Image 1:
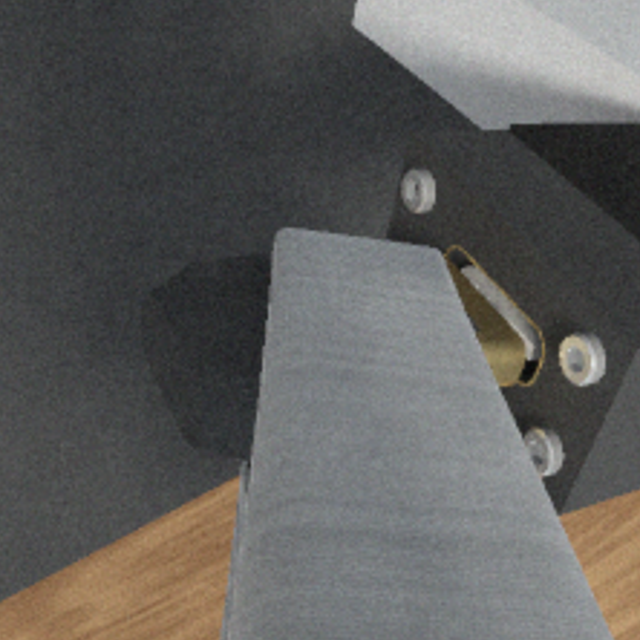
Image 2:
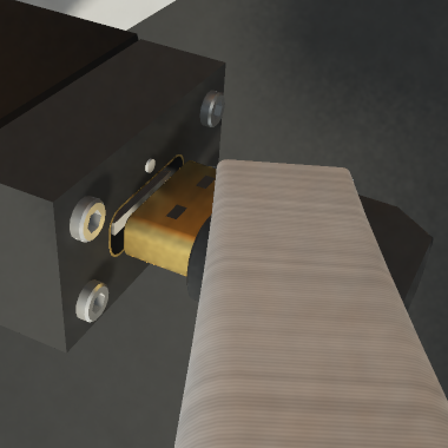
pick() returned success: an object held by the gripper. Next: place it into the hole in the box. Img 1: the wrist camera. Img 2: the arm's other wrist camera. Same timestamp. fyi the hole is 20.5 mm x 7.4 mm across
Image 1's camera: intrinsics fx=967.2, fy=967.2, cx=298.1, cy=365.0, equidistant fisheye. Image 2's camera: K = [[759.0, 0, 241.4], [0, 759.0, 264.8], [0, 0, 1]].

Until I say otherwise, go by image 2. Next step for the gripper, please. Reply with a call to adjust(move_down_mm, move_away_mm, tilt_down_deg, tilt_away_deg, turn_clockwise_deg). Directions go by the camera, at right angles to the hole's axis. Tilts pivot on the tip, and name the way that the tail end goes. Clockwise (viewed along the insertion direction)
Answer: adjust(0.2, 0.2, 0, 0, 0)
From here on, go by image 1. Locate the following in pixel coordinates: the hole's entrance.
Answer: (489, 313)
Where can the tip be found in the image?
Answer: (476, 317)
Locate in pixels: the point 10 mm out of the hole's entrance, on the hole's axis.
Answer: (418, 324)
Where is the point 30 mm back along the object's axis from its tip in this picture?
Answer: (241, 356)
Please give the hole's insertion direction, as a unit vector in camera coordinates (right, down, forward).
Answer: [0.90, -0.16, 0.42]
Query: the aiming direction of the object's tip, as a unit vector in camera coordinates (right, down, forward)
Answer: [0.90, -0.16, 0.41]
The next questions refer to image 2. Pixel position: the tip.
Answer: (159, 205)
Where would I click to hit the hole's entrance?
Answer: (148, 203)
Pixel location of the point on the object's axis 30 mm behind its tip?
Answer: (355, 272)
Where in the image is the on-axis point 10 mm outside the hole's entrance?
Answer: (210, 224)
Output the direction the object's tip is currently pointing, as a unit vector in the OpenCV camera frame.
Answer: [-0.90, -0.32, 0.28]
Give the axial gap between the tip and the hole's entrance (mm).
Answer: 2 mm
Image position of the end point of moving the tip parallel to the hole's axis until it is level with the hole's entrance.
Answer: (148, 201)
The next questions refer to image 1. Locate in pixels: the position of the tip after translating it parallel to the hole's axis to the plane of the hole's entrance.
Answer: (488, 315)
